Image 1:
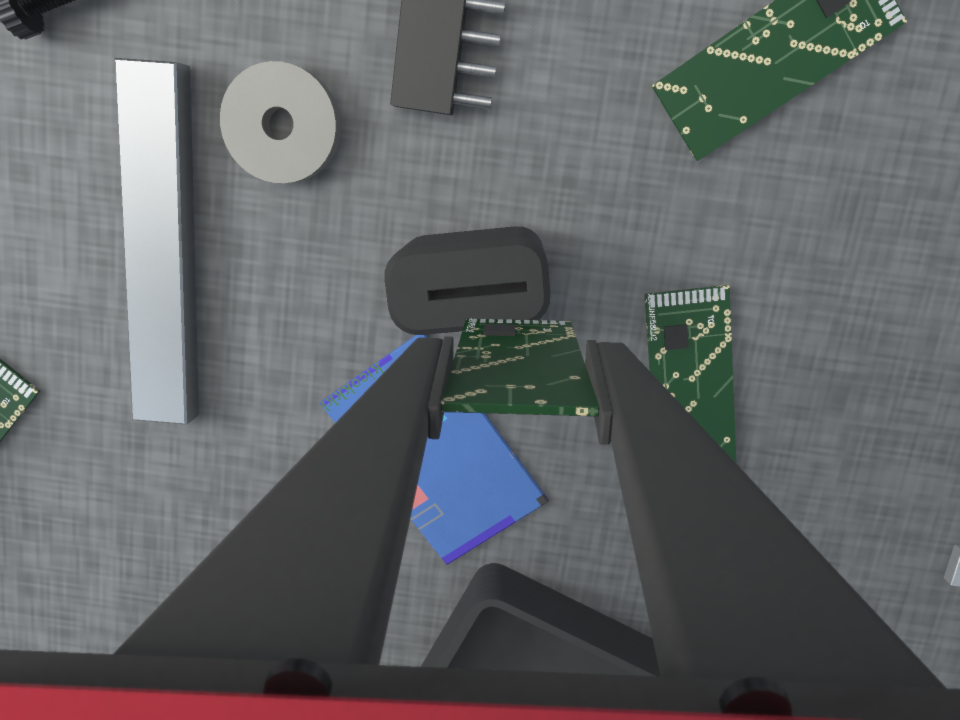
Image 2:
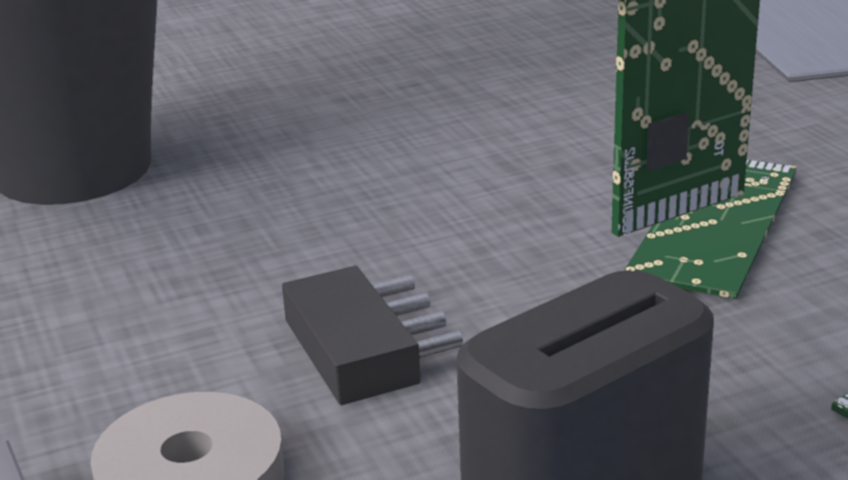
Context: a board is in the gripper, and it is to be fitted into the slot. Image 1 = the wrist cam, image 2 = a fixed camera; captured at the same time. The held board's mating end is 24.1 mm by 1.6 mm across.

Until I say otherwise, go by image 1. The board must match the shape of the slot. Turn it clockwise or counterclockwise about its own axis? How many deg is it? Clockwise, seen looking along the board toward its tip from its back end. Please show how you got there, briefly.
Across its tip, its midline runs from (465, 321) to (570, 324)
Matched to the slot, that would run from (466, 327) to (570, 318)
So it's rolled about 7° clockwise
So: 7 degrees counterclockwise
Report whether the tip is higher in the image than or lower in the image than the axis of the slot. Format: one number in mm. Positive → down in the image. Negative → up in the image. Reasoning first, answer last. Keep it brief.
Tip at (518, 322), slot at (477, 291)
Gap along the axis ≈ 17.8 mm
Pushed straight in, it lands at (517, 308)
Its miss has a component of 16.6 px down in the image
Scale that way ≈ 3.91 px/mm
Offset = 16.6 / 3.91 = 4.2 mm
So: 4.2
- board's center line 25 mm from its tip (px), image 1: (518, 349)
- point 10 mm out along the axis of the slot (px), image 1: (475, 298)
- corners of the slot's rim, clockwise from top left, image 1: (427, 291), (526, 281), (527, 291), (429, 300)
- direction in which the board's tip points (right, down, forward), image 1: [0.04, -0.26, 0.97]
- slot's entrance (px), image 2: (604, 323)
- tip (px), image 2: (679, 214)
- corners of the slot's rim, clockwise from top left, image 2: (538, 348), (655, 292), (666, 298), (549, 355)
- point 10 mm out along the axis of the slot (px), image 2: (606, 267)
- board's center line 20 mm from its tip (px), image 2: (686, 89)
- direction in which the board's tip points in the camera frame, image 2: [0.04, 0.88, 0.48]
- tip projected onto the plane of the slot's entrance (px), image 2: (673, 315)
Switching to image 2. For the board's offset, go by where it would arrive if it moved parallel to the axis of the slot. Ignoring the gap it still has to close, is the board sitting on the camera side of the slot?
No
